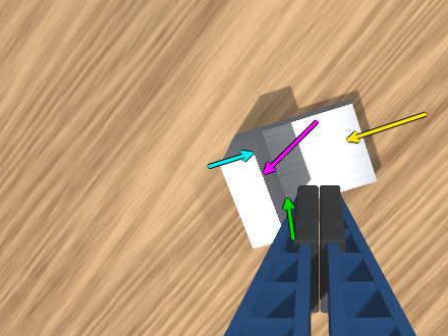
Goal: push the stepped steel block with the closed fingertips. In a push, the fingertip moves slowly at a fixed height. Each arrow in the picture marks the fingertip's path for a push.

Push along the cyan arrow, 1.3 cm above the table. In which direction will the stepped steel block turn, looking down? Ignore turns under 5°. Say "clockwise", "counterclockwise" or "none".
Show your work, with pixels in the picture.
The push goes from (209, 166) to (251, 153).
In the picture, it goes mostly right.
The center of mass is at (283, 171).
The push's line passes above the center of mass.
Pushing right, above the center of mass, turns it clockwise.
Answer: clockwise
